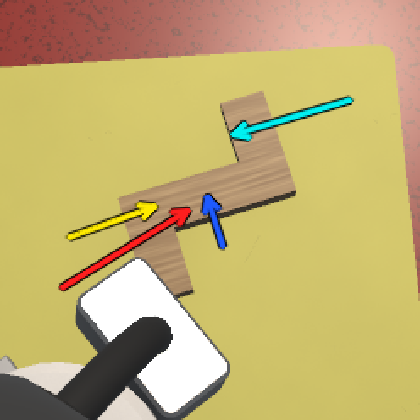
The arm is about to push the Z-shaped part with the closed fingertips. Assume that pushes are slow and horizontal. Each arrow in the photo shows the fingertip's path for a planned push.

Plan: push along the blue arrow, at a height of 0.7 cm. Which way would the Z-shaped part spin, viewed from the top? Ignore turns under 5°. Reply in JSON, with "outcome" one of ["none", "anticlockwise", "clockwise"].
{"outcome": "none"}

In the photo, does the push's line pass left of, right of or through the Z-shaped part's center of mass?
Through it

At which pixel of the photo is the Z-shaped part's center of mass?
(207, 197)

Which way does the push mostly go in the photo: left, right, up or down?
up
